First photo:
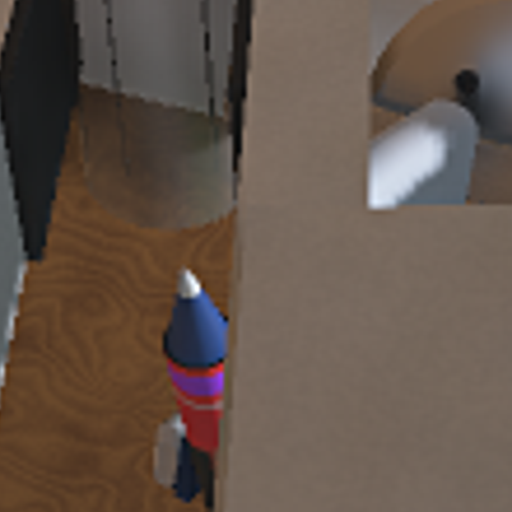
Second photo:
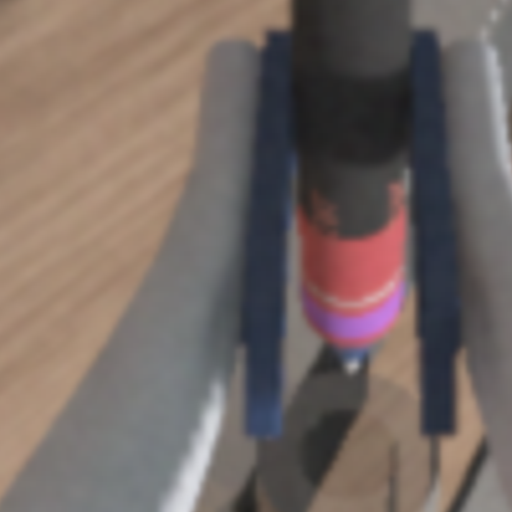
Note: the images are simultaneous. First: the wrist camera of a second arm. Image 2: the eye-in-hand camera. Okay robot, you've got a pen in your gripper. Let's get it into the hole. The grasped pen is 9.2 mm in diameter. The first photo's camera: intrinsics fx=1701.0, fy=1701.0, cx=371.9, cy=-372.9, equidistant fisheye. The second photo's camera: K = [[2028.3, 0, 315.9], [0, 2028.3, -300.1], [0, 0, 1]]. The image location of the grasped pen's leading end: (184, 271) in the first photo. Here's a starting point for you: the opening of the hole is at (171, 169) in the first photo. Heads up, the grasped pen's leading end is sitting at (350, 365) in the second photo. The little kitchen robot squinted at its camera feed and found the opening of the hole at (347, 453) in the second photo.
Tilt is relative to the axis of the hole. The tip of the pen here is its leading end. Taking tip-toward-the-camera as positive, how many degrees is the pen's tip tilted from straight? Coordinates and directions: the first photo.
6 degrees

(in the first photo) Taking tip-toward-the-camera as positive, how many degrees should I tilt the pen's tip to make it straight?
-6 degrees

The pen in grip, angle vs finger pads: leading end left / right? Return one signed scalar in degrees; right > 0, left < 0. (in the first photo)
0

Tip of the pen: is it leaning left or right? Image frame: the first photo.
Left.

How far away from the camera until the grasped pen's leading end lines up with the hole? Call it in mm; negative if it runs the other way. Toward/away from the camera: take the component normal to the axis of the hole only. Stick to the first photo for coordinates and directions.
0.1
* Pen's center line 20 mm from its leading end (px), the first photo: (206, 367)
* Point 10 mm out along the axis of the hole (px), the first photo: (178, 234)
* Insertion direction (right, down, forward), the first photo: [0.00, -0.91, -0.41]
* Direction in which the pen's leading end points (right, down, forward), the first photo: [-0.06, -0.86, -0.51]
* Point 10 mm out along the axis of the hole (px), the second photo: (347, 399)
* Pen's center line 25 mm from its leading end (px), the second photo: (350, 239)
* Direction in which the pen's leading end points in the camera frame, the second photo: [0.01, 0.68, 0.73]
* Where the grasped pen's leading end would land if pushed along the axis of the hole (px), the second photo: (350, 454)
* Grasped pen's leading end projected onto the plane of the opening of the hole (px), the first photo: (174, 170)

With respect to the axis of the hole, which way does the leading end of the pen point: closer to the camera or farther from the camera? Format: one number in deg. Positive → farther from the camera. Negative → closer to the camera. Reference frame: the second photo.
7
